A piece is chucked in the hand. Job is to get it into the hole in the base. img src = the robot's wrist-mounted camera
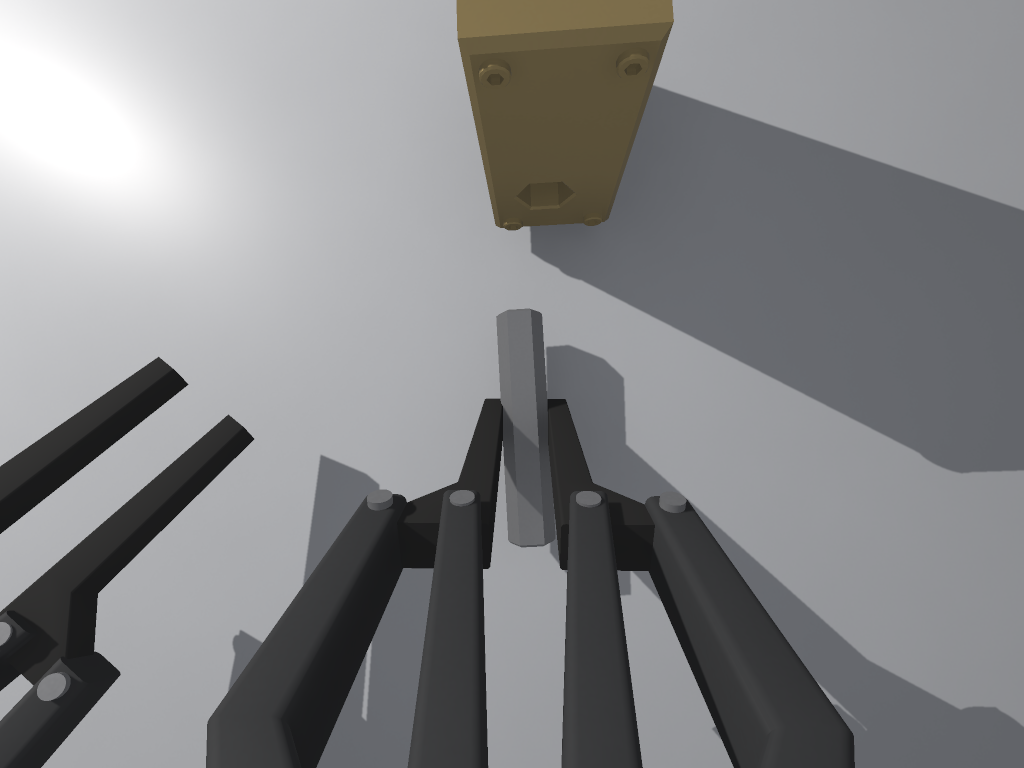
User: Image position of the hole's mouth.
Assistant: (545,196)

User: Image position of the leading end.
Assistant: (518,312)

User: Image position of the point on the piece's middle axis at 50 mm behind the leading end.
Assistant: (529,488)

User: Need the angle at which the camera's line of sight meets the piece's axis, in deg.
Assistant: 78°

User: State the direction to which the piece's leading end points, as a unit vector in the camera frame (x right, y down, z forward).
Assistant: [-0.06, -1.00, 0.07]

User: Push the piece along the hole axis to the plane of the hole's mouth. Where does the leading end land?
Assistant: (515,220)

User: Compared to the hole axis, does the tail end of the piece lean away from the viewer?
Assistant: Yes

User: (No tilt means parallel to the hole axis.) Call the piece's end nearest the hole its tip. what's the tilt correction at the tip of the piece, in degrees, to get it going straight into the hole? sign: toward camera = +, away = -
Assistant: -2°

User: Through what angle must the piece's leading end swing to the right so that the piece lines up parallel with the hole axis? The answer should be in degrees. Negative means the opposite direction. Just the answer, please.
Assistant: 1

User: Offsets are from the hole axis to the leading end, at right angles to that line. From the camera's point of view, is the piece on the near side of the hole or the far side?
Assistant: The far side.

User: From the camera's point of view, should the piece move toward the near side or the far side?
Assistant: Toward the near side.
